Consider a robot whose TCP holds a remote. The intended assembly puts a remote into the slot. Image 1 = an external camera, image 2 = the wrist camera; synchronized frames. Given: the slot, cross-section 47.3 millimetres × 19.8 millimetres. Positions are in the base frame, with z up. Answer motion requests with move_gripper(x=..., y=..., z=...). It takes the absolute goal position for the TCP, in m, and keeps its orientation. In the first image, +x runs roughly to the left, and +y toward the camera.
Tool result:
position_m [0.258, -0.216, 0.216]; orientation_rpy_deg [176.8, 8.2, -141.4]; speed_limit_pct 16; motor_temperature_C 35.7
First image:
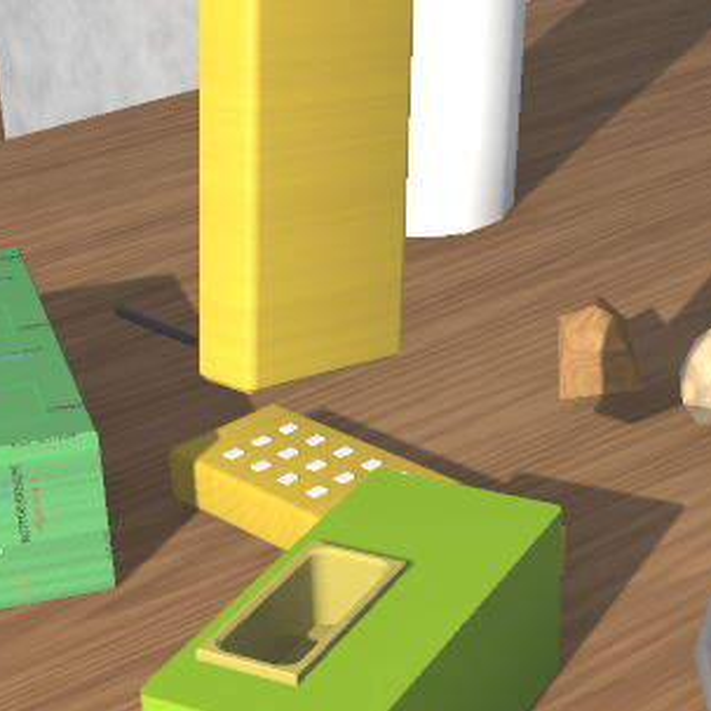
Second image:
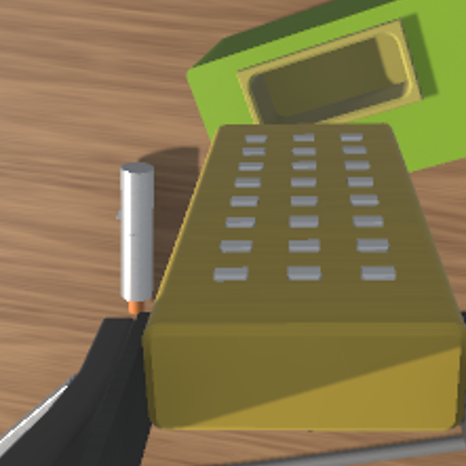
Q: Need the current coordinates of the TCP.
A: [0.258, -0.216, 0.216]
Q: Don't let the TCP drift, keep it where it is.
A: move_gripper(x=0.258, y=-0.216, z=0.216)
